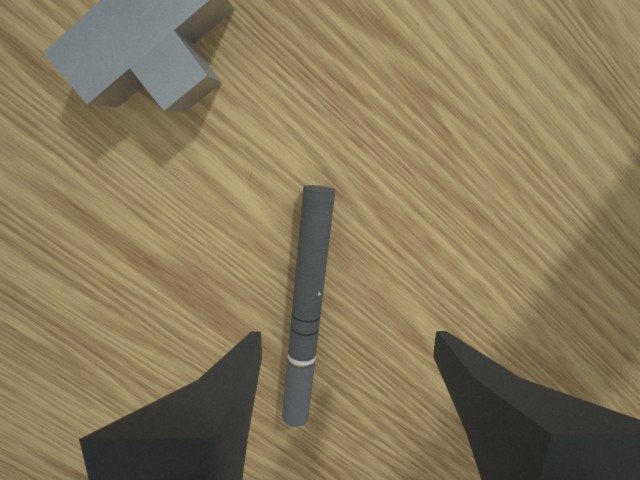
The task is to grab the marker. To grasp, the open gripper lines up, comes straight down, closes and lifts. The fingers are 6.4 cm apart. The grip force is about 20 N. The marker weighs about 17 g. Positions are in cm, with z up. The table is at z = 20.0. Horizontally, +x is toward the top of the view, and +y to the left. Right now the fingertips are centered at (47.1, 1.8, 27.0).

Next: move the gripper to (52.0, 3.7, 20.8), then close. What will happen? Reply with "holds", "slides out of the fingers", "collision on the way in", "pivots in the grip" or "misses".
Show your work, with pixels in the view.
Open fingertips: (234, 186) and (364, 187)
Their height above the table: 0.8 cm
Way in: clear.
The fingers overlap it by 0.8 cm from their tips.
Width at the pads: 1.5 cm
Once gripped, the pads press on it about 5° from head-on.
Weight: about 17 g
Center of mass: (306, 314), 6.9 cm horizontally from the middle of where it's gripped
The pads can hold that.
Answer: holds

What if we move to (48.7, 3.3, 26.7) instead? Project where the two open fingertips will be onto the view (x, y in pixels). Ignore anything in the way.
(217, 301) and (392, 301)

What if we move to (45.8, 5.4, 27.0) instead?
(165, 376) and (335, 375)

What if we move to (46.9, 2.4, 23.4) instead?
(258, 304) and (395, 303)

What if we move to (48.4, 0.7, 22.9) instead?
(293, 269) and (429, 269)
